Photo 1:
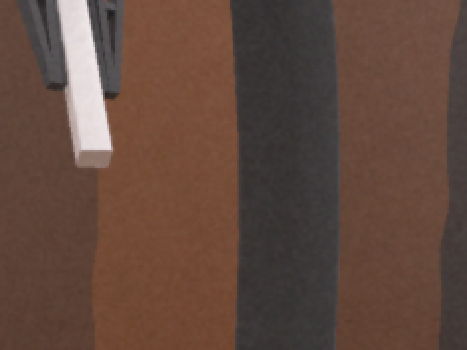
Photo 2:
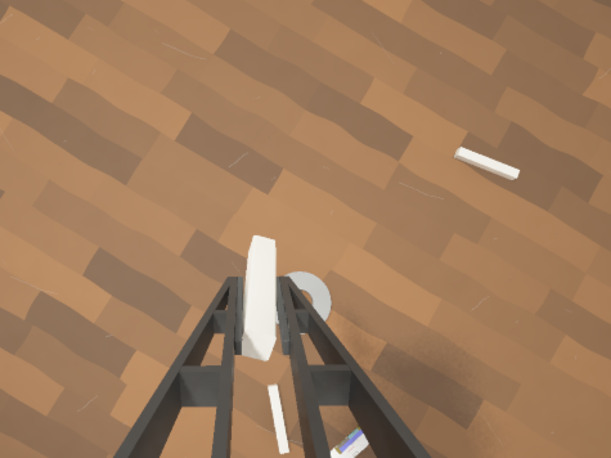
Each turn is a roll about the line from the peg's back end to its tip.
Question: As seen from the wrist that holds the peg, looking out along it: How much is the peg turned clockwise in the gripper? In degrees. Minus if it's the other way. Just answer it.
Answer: 15.5
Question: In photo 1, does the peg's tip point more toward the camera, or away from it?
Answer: toward
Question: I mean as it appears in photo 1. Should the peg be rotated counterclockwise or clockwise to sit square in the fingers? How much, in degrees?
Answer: 15.5° clockwise
